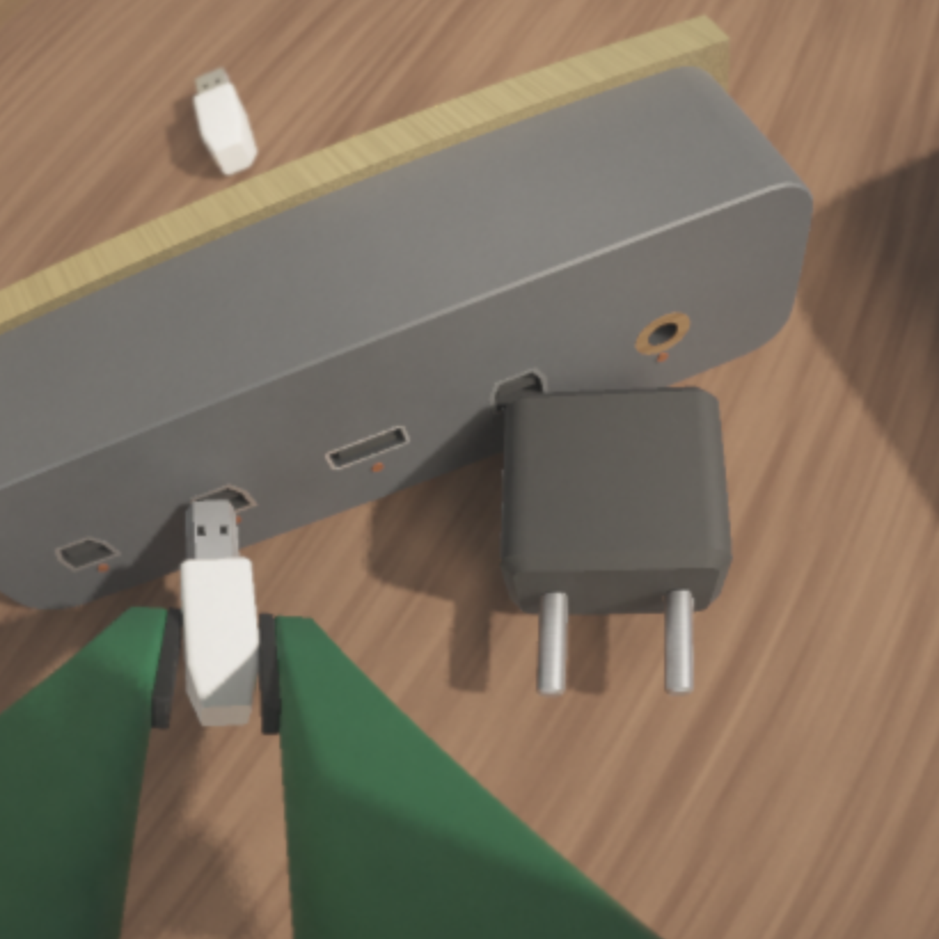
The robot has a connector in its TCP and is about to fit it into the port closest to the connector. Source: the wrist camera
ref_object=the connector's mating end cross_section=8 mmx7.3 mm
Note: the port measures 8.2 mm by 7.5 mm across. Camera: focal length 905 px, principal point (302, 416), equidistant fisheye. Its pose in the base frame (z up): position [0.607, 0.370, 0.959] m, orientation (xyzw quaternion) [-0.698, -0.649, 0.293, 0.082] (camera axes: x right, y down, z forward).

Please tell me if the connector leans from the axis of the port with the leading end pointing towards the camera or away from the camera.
away
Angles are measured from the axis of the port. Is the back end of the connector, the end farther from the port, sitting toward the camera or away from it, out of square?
Toward the camera
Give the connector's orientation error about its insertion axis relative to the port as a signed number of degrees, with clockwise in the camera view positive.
24°
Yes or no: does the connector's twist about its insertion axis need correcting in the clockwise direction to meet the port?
No
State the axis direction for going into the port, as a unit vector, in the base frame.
[-0.97, -0.25, 0.00]
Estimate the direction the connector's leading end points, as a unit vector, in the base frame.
[-0.98, -0.16, -0.08]
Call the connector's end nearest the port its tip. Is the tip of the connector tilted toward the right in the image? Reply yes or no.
yes
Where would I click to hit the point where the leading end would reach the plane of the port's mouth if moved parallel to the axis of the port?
(207, 498)
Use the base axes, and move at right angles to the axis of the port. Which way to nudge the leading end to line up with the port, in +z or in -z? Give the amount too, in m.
-z, 0.0030 m
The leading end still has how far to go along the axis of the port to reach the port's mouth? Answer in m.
0.0027 m
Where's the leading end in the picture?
(210, 512)
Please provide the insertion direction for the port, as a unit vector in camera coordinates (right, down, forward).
[-0.23, -0.79, 0.57]
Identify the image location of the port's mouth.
(220, 503)
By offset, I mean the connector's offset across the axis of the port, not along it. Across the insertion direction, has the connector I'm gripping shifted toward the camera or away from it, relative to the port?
It has shifted toward the camera.
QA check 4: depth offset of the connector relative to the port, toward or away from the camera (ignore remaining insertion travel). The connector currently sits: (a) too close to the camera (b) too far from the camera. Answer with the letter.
a
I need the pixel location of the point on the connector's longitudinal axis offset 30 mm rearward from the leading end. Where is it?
(223, 685)
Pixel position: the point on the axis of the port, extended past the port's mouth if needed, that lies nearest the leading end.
(223, 517)
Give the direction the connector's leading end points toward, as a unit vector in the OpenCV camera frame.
[-0.11, -0.78, 0.62]
